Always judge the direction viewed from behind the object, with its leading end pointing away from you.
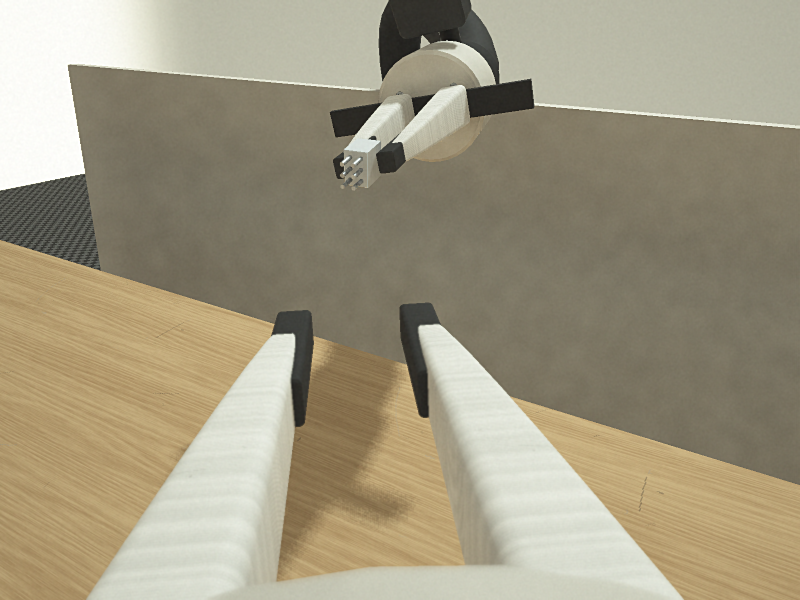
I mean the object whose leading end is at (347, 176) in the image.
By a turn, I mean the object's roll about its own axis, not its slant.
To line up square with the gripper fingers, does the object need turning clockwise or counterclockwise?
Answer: clockwise
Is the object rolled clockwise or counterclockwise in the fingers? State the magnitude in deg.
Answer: counterclockwise, 13°
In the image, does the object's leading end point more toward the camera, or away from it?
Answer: toward
